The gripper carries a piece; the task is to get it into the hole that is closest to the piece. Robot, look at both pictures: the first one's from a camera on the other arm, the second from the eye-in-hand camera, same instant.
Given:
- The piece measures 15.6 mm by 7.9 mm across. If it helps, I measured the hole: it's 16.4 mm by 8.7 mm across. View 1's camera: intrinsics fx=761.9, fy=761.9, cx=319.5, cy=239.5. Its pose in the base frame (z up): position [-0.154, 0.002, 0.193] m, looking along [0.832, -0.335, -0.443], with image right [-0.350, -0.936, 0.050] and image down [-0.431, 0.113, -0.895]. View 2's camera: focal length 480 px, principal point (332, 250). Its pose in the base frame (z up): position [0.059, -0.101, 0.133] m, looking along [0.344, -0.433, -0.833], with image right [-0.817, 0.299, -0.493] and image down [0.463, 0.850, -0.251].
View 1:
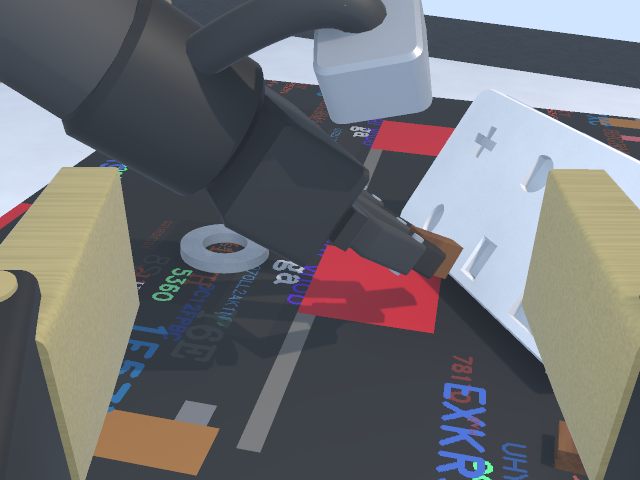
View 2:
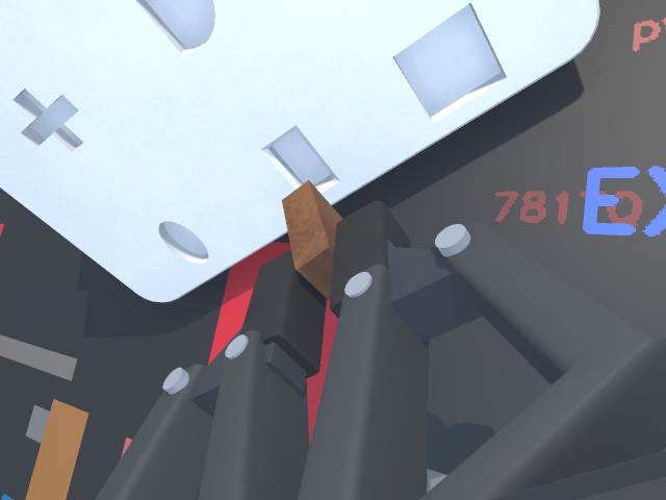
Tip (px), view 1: (449, 259)
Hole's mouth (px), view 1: (478, 258)
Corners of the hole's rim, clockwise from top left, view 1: (483, 238), (494, 247), (473, 278), (463, 269)
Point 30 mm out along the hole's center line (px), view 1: (430, 233)
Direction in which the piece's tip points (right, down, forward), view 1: [0.75, 0.22, 0.62]
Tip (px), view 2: (315, 211)
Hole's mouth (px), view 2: (301, 165)
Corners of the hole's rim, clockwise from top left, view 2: (267, 150), (295, 131), (334, 180), (307, 197)
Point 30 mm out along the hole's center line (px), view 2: (294, 233)
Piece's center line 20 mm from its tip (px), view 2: (330, 261)
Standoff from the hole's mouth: 14 mm
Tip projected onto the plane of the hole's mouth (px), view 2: (316, 183)
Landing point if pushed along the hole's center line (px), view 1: (470, 270)
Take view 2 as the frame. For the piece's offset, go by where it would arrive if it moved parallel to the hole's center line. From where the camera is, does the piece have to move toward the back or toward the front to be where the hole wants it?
front
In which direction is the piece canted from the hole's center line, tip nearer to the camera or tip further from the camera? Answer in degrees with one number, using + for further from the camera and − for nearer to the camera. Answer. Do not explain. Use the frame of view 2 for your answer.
3
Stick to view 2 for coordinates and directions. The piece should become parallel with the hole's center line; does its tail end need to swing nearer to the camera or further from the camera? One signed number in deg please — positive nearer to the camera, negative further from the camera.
-3
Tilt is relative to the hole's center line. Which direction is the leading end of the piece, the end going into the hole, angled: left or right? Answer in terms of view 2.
left
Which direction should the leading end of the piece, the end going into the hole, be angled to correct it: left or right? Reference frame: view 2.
right
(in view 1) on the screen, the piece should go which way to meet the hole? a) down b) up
b
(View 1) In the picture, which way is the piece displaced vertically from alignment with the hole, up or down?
Down
